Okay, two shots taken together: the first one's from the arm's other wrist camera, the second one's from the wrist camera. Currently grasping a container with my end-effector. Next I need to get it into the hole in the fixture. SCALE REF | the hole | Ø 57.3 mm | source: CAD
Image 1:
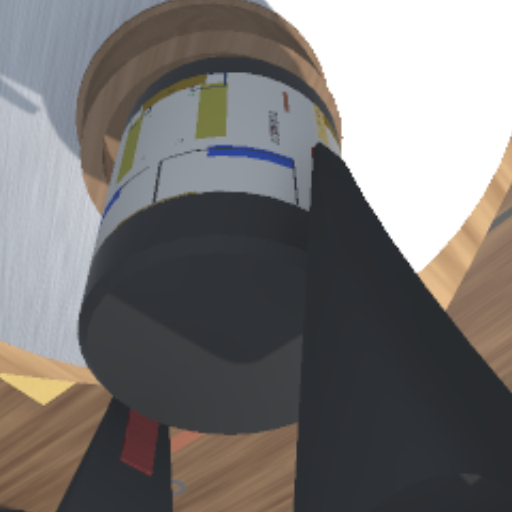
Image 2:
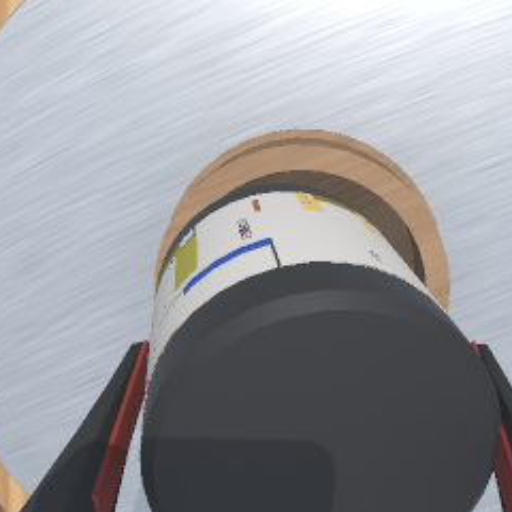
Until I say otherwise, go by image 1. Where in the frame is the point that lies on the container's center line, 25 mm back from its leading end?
(228, 211)

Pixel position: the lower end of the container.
(230, 149)

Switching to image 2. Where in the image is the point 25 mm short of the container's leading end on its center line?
(291, 346)

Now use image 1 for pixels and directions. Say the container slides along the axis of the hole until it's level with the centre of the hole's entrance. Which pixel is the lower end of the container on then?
(227, 141)

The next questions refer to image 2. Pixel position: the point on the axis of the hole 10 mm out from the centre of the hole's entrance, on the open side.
(301, 307)

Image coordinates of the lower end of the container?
(276, 298)

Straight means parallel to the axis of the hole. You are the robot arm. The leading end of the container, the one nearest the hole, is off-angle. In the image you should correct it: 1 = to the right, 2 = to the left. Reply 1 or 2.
1

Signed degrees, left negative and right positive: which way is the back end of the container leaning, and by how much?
+9°

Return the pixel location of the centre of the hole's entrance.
(301, 293)

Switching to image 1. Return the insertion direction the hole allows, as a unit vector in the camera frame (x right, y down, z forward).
[-0.15, -0.53, 0.83]

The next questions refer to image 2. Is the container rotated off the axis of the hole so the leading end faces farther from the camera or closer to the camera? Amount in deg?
4 deg closer

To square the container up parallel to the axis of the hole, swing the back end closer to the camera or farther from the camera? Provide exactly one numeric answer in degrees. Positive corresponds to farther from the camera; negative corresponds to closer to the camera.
-4

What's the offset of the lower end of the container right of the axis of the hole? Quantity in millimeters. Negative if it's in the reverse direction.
-5.5

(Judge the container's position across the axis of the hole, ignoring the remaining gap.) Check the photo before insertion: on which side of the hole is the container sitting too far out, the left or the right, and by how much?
The left, 5.5 mm

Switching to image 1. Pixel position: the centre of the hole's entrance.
(214, 156)

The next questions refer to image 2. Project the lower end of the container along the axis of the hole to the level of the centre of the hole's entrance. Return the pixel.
(277, 293)

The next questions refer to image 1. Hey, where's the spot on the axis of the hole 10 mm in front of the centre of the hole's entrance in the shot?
(219, 176)

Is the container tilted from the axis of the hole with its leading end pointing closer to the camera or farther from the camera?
Closer
